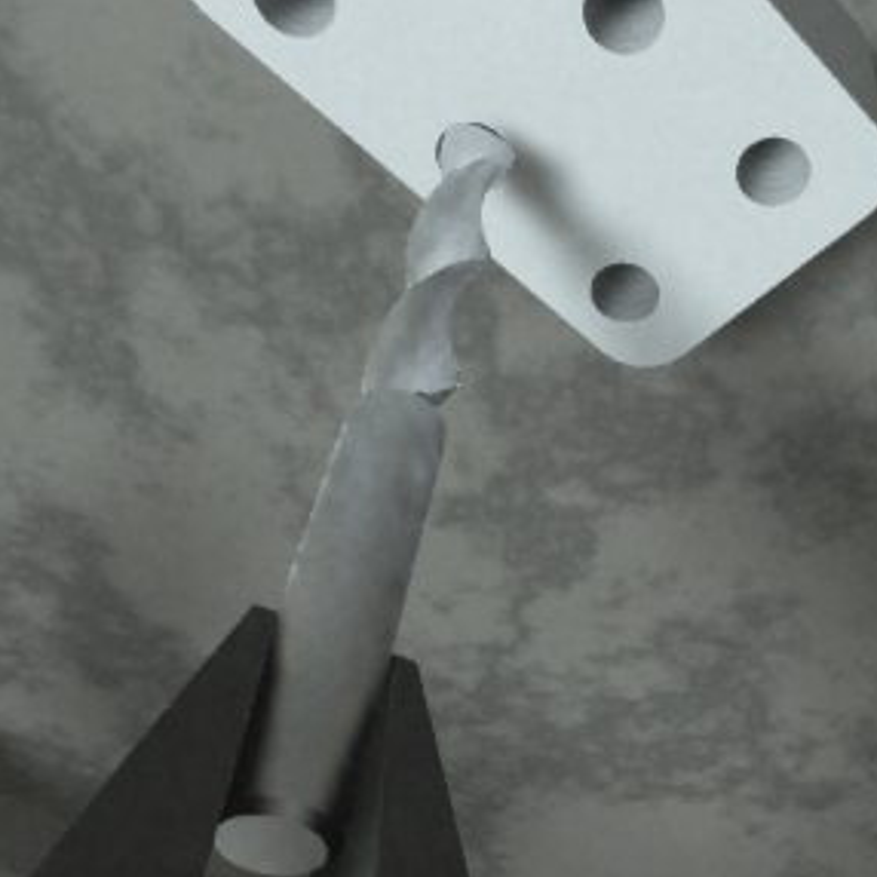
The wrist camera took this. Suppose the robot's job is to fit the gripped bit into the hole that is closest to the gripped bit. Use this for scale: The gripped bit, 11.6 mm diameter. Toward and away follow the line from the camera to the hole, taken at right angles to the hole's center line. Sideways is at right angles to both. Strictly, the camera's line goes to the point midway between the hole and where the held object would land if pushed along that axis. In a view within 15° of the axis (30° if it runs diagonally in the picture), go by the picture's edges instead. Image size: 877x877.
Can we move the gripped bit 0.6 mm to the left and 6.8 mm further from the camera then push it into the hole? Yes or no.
Yes. It's already straight, so go ahead.
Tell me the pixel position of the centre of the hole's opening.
(473,158)
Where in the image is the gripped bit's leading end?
(481,144)
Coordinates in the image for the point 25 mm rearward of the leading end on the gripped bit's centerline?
(457,225)
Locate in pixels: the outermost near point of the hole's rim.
(483,124)
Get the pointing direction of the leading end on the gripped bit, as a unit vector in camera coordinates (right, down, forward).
[0.00, -0.69, 0.72]
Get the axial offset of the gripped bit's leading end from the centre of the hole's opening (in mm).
7.5
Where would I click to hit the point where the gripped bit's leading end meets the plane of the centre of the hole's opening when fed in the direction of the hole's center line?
(488,123)
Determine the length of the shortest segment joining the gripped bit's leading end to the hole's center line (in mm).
6.9
